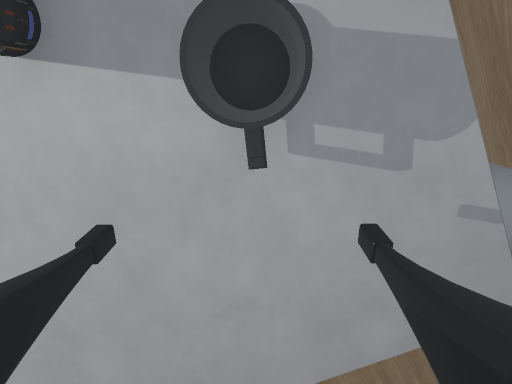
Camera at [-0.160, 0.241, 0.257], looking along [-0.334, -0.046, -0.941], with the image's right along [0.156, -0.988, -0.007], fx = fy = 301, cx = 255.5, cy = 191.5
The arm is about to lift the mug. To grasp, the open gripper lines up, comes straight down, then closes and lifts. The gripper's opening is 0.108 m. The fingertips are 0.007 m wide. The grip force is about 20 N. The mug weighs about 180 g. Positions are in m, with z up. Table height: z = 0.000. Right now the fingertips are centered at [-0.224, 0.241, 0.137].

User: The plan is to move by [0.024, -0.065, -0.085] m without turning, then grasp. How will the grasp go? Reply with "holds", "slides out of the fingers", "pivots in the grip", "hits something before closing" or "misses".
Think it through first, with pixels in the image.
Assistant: Open fingertips: [263, 158] and [420, 158]
Their height above the table: 0.052 m
Way in: a finger hits the mug at [262, 159].
Answer: hits something before closing

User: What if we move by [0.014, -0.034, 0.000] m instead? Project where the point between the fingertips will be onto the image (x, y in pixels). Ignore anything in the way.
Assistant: [317, 216]

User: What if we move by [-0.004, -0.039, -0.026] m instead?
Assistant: [311, 228]

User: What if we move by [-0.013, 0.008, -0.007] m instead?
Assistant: [216, 248]

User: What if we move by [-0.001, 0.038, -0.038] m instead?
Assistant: [174, 192]
